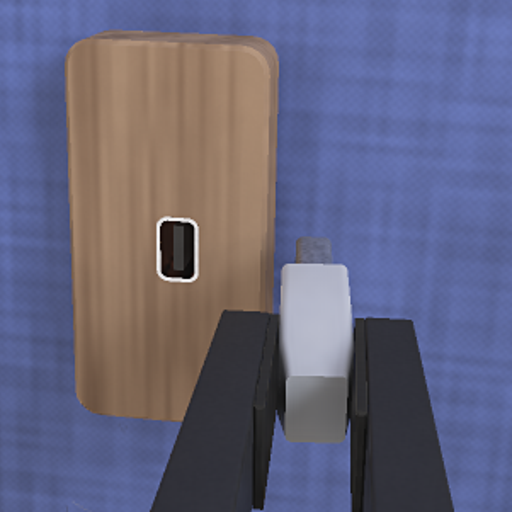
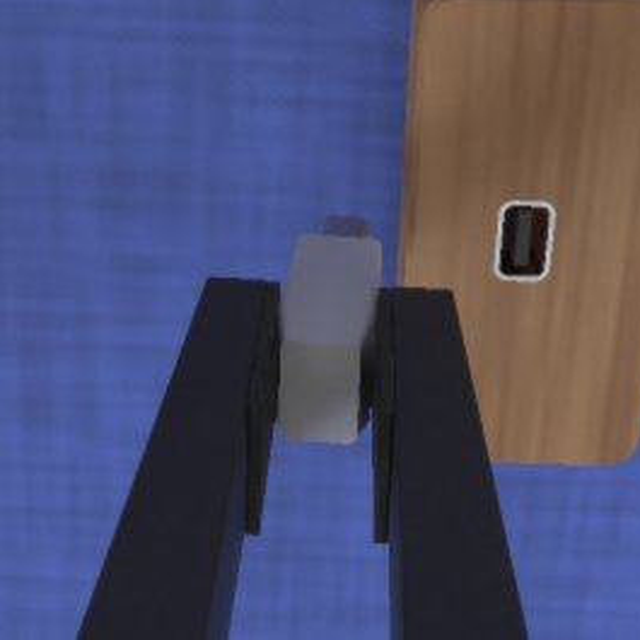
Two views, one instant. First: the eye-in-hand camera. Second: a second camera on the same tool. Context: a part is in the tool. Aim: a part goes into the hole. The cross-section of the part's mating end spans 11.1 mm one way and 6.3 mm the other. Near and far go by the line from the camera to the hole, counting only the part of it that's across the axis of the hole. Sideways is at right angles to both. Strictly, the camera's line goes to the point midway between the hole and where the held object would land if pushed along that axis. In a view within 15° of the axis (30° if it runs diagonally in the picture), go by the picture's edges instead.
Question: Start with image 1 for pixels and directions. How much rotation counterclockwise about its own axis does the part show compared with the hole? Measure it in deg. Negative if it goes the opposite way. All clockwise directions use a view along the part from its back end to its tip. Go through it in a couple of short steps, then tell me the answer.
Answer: Across its tip, its midline runs from (295, 262) to (330, 263)
Matched to the hole, that would run from (295, 262) to (330, 263)
So it's rolled about 0°
=> 0

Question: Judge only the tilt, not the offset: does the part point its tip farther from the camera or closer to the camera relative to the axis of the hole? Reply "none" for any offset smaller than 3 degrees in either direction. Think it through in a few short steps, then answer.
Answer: Tip at (312, 263)
30 mm back along its center line: (315, 371)
If it were straight, that would be at (294, 346)
The difference has a component of 16.3 px farther from the camera
At about 6.21 px/mm, that's 16.3 / 6.21 = 2.6 mm
Its back end leans asin(2.6 / 30) = 5° that way, so its tip points closer to the camera
=> Closer
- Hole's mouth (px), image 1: (177, 249)
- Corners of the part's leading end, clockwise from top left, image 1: (296, 235), (331, 236), (329, 290), (294, 289)
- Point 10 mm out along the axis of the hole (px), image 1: (163, 271)
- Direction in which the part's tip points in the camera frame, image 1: [0.01, -0.35, 0.94]
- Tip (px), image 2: (344, 253)
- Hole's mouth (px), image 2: (524, 241)
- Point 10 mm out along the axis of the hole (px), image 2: (538, 279)
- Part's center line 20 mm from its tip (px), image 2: (333, 316)
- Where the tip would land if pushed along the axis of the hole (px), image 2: (344, 241)
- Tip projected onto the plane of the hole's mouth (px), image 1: (314, 256)

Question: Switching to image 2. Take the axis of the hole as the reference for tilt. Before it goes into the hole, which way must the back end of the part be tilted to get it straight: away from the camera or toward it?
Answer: The back end must be tilted 9° away from the camera.

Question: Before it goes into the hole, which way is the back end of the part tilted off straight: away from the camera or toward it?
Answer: The back end is tilted 9° toward the camera.

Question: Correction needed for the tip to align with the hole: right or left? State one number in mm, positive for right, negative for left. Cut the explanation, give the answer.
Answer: 25.0

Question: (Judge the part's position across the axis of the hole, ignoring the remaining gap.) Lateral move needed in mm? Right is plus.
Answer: 25.0 mm
